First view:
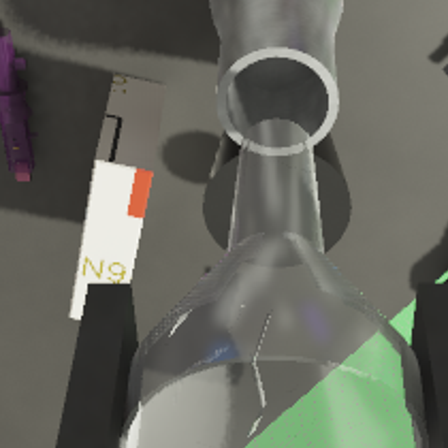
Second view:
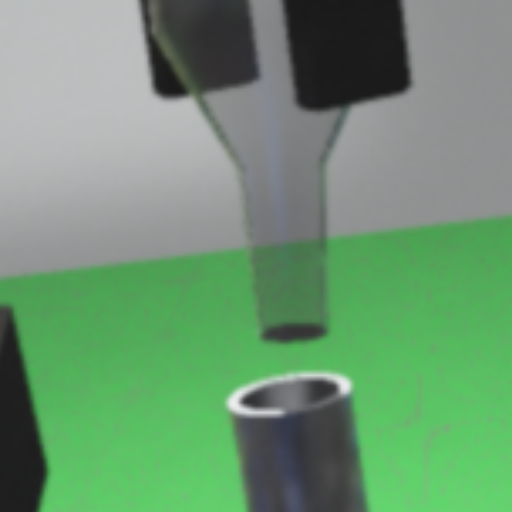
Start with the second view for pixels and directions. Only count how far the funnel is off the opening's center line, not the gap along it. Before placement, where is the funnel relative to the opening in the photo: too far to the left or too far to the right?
It's too far to the right.
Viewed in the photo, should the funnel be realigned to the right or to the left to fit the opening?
Left
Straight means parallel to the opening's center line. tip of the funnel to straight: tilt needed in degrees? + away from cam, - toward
+2°
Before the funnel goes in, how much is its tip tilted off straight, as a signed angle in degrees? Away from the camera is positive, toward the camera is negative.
-2°
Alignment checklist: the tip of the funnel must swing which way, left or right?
right
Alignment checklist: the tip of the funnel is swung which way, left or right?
left
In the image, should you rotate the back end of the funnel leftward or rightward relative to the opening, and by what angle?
Leftward, 5°
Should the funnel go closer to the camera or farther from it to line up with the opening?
Closer
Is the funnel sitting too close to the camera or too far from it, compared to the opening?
Too far
